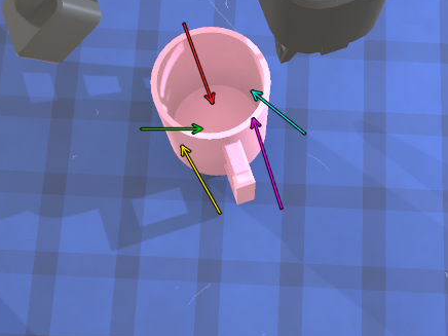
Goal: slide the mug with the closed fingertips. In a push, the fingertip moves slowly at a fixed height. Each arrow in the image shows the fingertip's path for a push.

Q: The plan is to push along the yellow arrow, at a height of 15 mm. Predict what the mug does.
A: It slides, and turns clockwise by about 25° (seen from above).

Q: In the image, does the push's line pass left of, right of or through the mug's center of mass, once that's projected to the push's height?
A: Left of it

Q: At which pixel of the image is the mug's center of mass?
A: (217, 119)

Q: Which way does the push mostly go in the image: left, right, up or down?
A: up

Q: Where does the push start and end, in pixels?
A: From (220, 213) to (182, 146)
